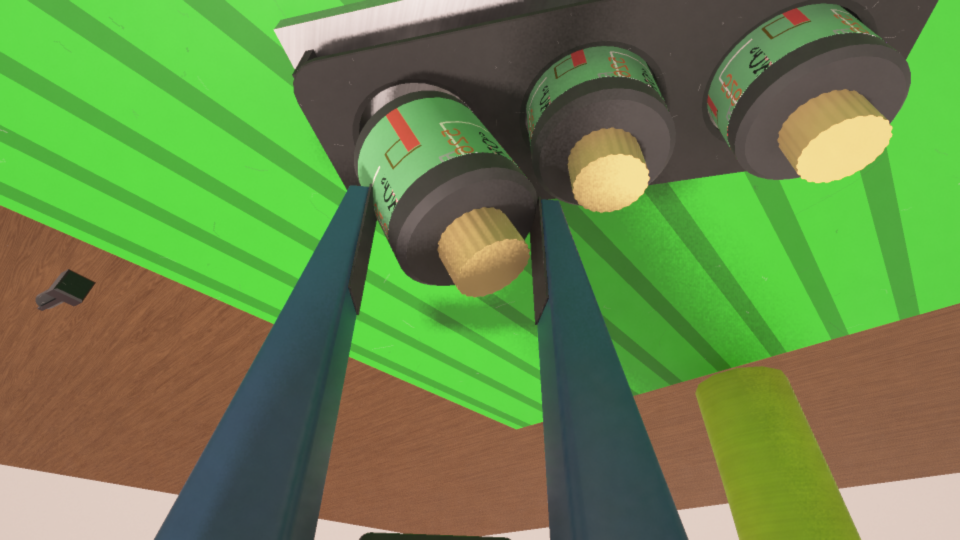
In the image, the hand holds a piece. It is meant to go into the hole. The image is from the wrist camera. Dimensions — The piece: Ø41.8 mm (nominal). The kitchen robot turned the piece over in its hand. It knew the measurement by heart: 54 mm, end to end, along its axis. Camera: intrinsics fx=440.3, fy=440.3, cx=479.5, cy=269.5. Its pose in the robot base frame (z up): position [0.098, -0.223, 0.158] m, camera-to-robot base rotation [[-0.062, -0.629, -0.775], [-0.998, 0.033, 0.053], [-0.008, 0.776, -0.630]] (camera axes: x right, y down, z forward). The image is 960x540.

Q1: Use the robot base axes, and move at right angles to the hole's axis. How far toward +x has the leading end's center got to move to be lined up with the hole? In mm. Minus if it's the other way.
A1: -6.8
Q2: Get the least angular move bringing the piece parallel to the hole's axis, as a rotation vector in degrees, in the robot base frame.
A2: [-26, 3, 0]
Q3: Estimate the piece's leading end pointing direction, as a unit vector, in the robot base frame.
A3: [0.05, 0.44, -0.90]
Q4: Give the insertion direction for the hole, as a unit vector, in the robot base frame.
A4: [0.00, 0.00, -1.00]
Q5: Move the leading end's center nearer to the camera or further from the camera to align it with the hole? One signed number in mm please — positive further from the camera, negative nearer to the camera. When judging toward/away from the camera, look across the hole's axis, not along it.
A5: 6.8
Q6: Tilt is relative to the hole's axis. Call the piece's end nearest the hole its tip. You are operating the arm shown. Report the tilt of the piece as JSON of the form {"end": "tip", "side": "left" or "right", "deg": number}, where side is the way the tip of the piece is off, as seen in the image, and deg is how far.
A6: {"end": "tip", "side": "left", "deg": 26}
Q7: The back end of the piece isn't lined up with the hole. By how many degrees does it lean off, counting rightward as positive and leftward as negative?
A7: +26°
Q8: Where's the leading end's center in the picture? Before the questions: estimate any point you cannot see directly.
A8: (417, 150)
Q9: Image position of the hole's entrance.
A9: (421, 144)
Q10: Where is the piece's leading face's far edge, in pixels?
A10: (412, 196)
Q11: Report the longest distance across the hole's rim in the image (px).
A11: 126
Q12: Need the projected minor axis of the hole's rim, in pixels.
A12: 104
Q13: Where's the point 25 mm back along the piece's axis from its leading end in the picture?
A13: (448, 198)
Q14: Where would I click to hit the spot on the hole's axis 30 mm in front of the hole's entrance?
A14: (412, 201)
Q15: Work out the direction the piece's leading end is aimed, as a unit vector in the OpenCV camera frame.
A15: [-0.44, -0.71, 0.55]
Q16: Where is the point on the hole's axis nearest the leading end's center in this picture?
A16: (417, 167)
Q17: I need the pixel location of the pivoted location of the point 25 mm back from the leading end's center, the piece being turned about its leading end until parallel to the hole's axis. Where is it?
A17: (408, 203)
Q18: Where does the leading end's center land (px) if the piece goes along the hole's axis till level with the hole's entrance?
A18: (420, 126)
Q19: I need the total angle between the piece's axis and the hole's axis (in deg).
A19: 26
